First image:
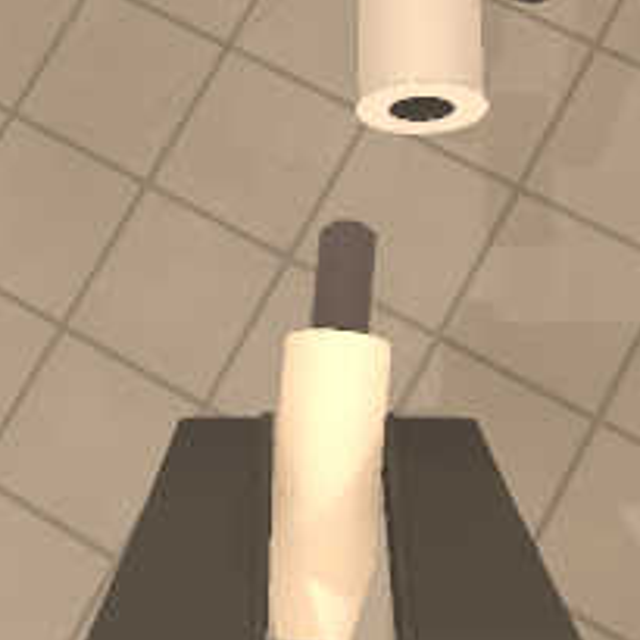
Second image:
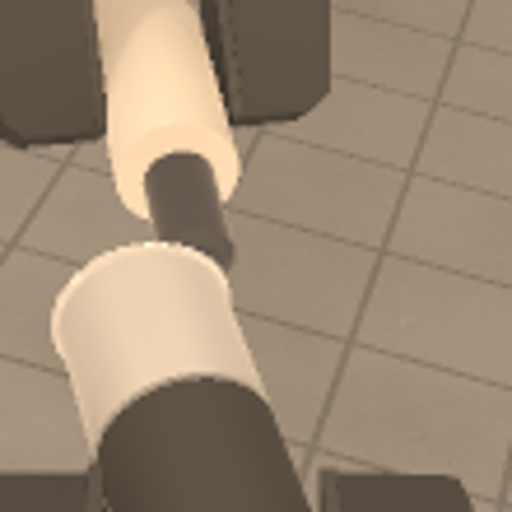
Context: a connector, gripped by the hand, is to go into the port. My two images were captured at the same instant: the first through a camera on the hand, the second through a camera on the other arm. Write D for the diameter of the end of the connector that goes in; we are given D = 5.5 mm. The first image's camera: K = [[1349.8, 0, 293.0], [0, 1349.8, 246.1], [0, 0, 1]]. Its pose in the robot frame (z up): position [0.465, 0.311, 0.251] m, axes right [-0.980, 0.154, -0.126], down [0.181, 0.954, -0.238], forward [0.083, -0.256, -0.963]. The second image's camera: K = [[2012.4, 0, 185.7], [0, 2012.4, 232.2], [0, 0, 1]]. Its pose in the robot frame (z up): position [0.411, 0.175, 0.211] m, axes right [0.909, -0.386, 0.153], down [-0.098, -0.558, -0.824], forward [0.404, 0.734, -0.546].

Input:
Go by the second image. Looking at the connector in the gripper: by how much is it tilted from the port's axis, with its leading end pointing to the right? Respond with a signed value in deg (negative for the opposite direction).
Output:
-5

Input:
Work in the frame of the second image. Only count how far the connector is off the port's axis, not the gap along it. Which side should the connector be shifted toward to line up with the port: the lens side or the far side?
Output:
the lens side

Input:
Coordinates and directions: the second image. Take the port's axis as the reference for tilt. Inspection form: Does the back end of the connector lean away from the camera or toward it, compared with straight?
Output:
The back end leans 2° away from the camera.

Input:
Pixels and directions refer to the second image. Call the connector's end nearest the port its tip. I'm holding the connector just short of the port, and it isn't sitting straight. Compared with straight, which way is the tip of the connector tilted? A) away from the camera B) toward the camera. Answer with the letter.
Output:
B
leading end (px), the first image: (348, 226)
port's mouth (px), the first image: (421, 109)
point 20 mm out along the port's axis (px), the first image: (427, 322)
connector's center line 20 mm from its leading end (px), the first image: (329, 441)
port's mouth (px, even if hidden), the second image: (141, 315)
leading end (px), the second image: (199, 266)
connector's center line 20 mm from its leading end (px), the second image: (161, 106)
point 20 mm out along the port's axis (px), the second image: (82, 140)
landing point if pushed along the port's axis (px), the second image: (234, 356)
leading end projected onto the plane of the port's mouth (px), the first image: (347, 127)
